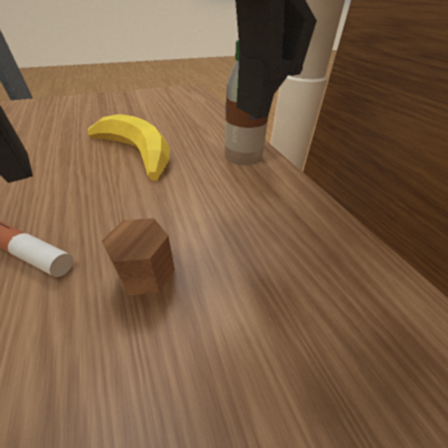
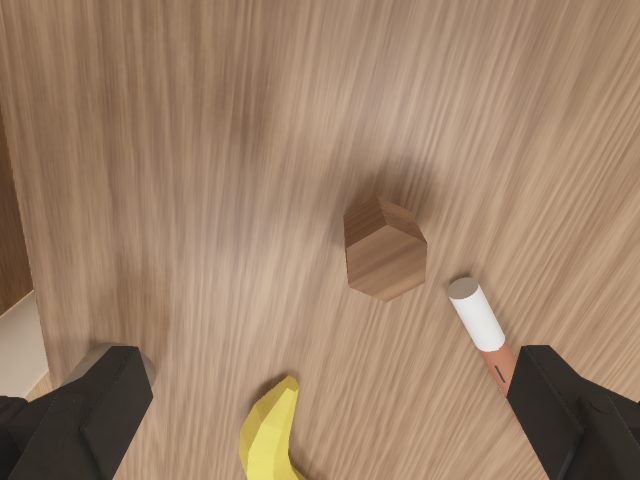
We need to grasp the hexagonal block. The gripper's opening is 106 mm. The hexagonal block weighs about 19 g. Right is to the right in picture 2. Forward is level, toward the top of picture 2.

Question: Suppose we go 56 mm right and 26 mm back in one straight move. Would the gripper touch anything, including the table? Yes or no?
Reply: No
